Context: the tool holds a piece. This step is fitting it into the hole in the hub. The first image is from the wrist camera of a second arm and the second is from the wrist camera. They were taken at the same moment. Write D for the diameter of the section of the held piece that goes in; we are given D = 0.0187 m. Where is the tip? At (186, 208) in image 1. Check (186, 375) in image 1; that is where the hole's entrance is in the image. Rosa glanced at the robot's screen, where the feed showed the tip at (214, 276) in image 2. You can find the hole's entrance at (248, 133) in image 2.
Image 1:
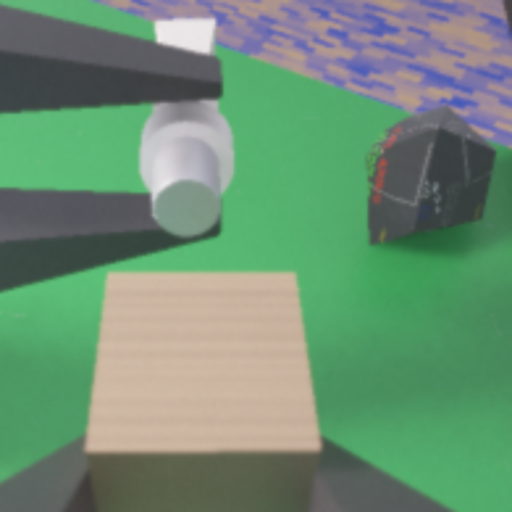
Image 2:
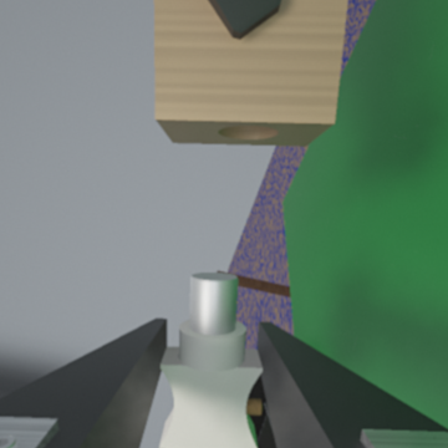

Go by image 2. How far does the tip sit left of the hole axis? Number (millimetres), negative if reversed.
10
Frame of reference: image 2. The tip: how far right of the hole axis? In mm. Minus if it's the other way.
-10
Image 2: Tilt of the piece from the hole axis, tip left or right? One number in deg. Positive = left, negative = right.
0
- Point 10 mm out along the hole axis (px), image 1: (186, 344)
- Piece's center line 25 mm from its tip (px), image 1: (187, 159)
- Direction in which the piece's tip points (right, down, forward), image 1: [0.01, 0.74, -0.67]
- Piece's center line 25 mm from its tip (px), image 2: (212, 336)
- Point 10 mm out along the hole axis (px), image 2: (246, 163)
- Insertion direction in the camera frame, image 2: [0.03, -0.97, -0.25]
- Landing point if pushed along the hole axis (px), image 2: (219, 132)
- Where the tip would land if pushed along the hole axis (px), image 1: (184, 343)
